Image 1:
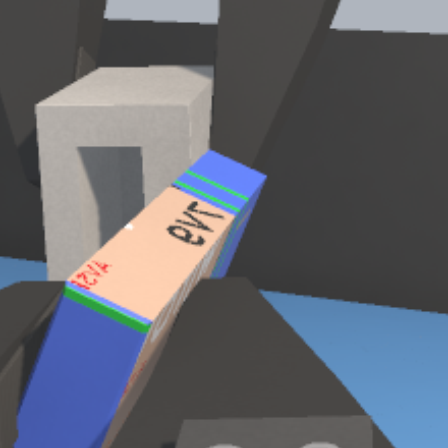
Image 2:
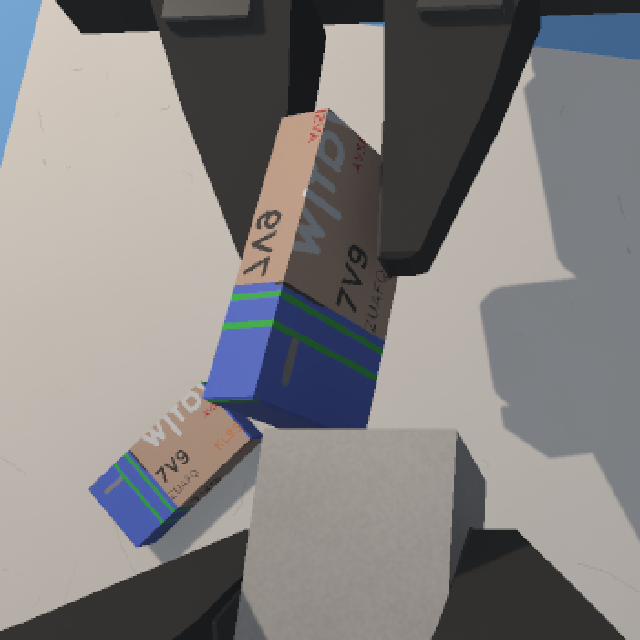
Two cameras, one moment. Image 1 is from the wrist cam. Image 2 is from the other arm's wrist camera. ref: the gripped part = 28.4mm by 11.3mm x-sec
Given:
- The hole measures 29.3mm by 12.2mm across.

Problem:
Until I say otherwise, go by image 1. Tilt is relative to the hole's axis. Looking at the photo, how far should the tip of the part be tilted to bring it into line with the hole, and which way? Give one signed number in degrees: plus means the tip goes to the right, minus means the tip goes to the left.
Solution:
-6°
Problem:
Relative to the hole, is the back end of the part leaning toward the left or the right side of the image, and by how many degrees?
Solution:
Toward the left side, 6 degrees
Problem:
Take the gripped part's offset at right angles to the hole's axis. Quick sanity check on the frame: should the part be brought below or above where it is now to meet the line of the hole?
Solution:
Below
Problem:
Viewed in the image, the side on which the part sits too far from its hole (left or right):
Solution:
Right
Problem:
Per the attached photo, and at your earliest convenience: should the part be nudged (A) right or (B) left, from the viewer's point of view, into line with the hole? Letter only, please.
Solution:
B
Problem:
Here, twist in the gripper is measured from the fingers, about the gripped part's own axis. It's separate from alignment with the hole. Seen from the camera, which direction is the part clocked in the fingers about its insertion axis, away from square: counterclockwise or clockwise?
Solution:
clockwise
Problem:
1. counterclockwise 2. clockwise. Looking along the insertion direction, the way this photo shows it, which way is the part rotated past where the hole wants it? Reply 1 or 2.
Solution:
2
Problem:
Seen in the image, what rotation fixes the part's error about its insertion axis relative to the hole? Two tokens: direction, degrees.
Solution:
anticlockwise 24
